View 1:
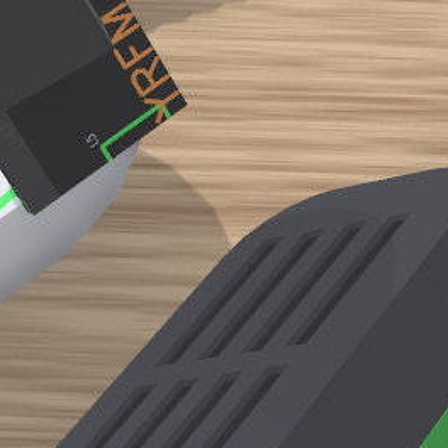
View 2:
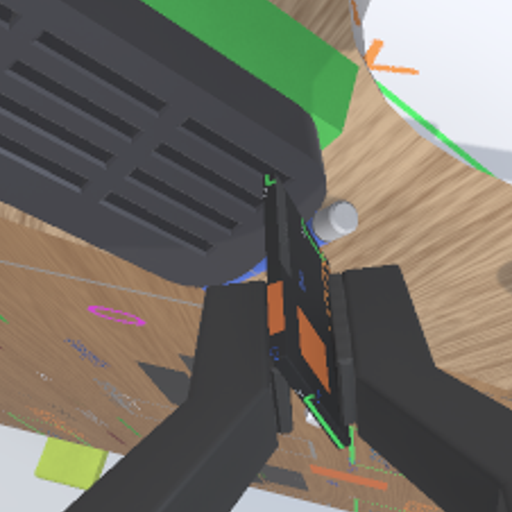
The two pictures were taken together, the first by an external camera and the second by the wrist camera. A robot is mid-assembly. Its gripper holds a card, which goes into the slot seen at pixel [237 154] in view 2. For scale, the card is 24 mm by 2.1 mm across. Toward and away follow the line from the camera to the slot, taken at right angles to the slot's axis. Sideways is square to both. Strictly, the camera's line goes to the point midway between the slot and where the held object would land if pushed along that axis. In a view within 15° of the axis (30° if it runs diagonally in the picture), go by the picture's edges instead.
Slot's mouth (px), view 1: [221, 299]
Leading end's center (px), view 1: [109, 158]
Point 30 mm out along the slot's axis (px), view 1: [95, 105]
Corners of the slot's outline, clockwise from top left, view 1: [265, 242], [278, 239], [174, 360], [160, 362]
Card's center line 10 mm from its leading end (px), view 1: [69, 94]
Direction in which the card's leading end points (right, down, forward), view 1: [0.42, 0.83, 0.37]
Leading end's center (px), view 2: [297, 220]
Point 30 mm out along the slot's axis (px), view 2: [246, 286]
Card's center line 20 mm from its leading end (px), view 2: [306, 327]
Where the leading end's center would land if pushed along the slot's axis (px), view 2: [285, 137]
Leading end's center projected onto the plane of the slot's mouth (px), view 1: [193, 287]
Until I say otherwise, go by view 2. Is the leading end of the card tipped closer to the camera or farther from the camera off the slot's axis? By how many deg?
1° closer
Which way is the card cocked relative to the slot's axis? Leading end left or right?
Right
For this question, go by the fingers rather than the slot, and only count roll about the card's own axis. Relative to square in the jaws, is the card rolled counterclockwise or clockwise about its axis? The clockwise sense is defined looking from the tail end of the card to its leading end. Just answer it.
Counterclockwise
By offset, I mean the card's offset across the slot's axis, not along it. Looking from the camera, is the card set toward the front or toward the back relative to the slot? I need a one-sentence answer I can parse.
It is set toward the front.
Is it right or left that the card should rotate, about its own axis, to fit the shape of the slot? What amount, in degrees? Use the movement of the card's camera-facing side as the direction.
25° left
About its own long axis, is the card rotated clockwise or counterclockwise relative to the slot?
Clockwise
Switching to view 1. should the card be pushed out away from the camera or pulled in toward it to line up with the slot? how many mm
pulled in toward the camera, 9.3 mm
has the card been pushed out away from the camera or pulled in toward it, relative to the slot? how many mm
pushed out away from the camera, 9.3 mm
